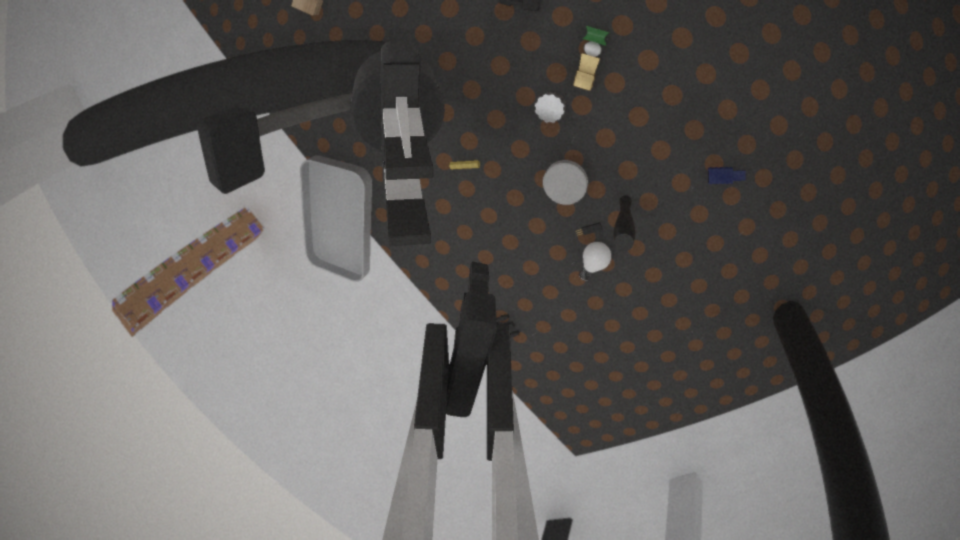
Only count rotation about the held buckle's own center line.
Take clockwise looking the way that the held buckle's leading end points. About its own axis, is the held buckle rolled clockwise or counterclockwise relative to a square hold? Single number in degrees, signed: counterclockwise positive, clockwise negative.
-11
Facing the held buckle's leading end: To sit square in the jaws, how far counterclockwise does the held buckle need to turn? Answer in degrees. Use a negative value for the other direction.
-11
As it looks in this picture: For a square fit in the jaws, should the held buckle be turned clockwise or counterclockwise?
counterclockwise
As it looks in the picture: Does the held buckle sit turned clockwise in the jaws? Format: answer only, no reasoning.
yes
